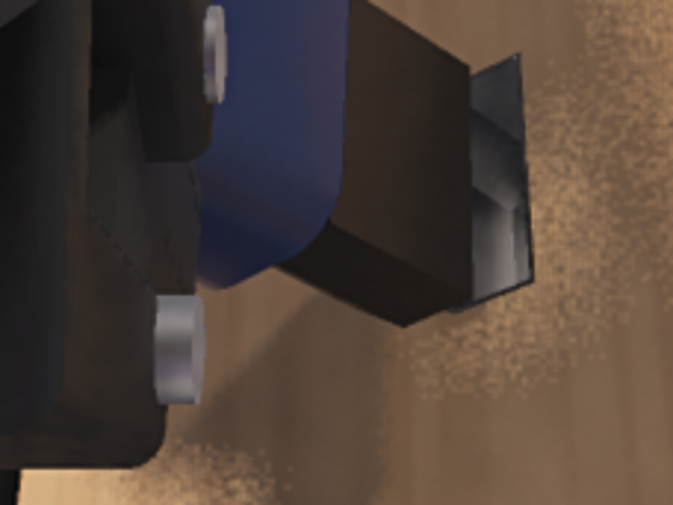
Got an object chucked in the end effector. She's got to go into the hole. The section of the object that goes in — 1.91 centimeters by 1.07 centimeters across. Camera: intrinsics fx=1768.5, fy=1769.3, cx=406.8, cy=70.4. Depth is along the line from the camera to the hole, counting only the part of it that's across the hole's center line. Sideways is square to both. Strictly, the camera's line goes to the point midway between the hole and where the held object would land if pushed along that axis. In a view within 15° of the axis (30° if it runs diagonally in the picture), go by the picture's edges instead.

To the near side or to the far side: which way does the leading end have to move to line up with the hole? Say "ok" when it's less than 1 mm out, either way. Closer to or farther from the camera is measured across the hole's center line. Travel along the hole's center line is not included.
far side
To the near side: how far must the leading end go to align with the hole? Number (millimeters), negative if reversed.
-3.9
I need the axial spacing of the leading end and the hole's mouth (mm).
6.5 mm
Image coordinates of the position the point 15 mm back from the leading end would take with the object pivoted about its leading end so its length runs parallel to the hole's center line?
(274,114)
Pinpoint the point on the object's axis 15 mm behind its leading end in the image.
(264,119)
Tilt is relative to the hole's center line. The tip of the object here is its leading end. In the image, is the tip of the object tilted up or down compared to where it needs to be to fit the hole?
up
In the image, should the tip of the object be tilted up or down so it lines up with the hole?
down
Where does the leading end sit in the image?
(418,205)
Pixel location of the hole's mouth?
(464,190)
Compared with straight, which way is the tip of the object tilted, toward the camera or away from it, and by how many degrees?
Toward the camera, 3.1°
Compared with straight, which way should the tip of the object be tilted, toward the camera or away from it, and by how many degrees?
Away from the camera, 3.1°
